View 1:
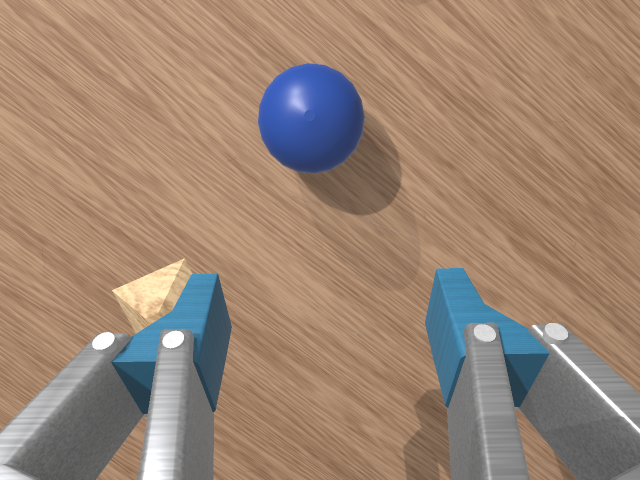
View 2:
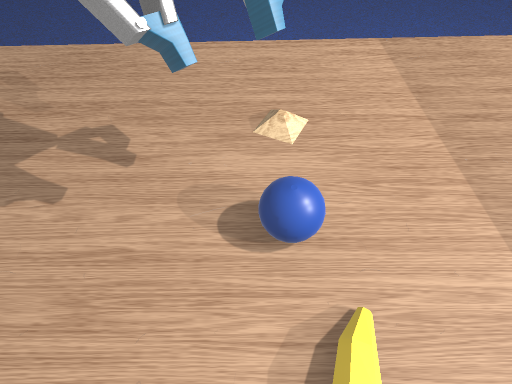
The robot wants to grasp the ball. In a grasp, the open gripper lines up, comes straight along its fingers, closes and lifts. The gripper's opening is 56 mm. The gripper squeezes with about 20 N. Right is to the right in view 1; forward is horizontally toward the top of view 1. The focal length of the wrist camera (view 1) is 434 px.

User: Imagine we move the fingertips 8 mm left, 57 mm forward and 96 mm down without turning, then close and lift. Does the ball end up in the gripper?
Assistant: Yes.

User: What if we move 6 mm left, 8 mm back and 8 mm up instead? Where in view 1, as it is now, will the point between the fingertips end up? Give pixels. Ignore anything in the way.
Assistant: (302, 339)

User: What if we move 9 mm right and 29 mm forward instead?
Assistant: (362, 195)

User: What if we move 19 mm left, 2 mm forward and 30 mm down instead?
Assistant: (270, 264)
